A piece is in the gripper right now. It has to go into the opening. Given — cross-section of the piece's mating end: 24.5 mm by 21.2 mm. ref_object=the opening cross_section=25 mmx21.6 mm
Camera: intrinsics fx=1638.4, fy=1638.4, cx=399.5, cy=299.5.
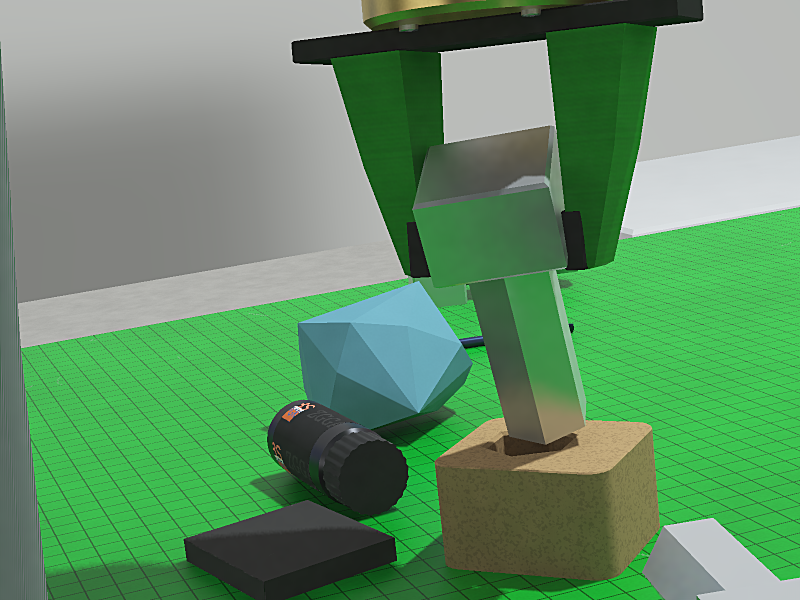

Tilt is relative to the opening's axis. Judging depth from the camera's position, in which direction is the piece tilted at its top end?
Toward the camera's position

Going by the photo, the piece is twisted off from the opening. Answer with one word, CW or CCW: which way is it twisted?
CCW

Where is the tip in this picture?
(547, 418)

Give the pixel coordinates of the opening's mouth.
(530, 440)

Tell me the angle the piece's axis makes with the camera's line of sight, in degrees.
56

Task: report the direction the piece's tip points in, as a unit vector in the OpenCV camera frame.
[0.24, 0.84, 0.48]

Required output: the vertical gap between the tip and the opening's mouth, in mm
5.9

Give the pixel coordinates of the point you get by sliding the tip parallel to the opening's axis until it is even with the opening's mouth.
(549, 438)
